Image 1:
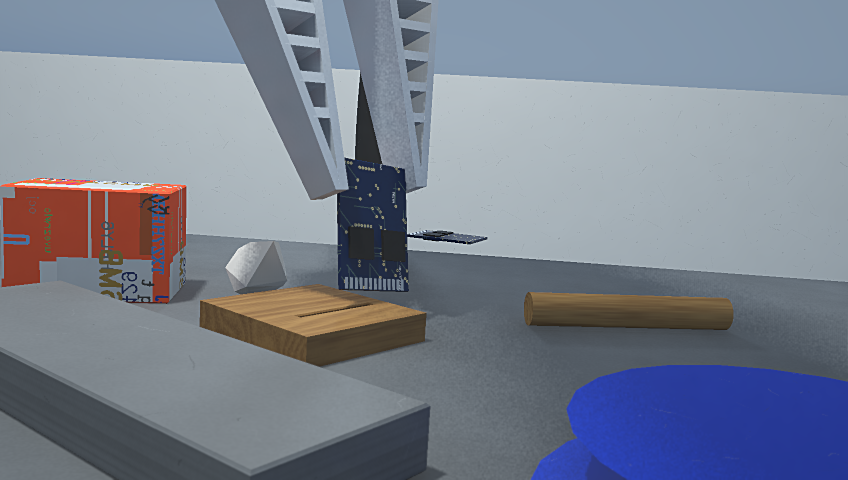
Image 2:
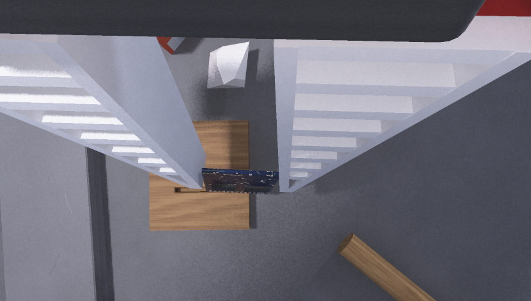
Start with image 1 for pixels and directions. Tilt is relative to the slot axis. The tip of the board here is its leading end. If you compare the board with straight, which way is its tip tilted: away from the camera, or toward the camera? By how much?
Toward the camera, 15.8 degrees

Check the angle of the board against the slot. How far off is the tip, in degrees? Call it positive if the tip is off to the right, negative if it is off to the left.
+3.8°

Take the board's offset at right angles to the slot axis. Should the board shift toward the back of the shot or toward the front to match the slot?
Toward the front

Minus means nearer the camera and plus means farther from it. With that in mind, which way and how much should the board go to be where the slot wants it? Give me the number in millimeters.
-10.6 mm

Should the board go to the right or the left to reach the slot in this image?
The left

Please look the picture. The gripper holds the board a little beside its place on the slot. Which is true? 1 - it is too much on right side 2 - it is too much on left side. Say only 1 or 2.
1

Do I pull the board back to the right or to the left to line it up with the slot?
left
